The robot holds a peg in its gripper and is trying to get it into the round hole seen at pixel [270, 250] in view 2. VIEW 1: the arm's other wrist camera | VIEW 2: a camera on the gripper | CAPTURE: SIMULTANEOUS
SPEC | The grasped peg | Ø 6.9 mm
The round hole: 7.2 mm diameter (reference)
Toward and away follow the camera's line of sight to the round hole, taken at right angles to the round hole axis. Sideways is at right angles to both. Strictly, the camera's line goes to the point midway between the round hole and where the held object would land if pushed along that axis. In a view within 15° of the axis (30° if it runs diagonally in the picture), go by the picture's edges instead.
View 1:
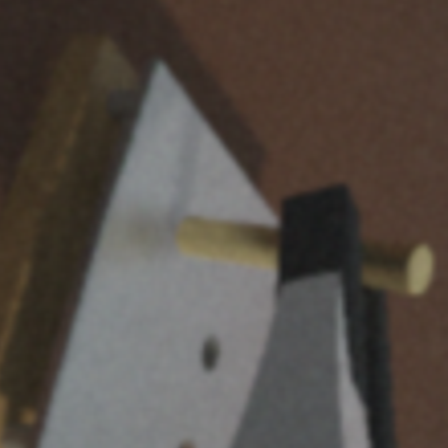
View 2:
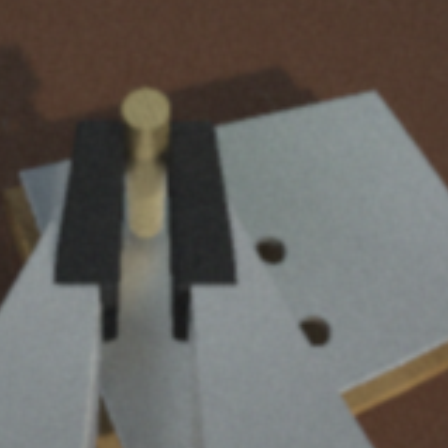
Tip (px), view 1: (189,235)
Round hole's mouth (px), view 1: (210,353)
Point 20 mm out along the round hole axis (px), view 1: (310,365)
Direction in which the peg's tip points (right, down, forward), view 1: [-0.86, -0.12, 0.50]
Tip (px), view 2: (145,221)
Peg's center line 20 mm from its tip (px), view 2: (145,179)
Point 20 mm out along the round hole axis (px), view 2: (299,195)
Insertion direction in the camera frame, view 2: [-0.12, 0.62, 0.78]
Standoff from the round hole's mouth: 2.8 mm
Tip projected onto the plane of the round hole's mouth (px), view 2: (143,229)
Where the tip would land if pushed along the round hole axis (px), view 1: (175,234)
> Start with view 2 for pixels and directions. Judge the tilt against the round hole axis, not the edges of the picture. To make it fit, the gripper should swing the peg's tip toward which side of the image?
Left
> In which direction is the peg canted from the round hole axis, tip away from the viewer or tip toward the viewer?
Away
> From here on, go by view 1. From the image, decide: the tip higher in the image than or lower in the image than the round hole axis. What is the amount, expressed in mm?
20.3 mm higher
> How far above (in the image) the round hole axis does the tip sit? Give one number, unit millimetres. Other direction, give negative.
+20.3
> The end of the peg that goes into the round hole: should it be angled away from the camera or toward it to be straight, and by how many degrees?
Toward the camera, 13°
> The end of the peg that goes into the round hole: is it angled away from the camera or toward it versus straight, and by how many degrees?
Away from the camera, 13°
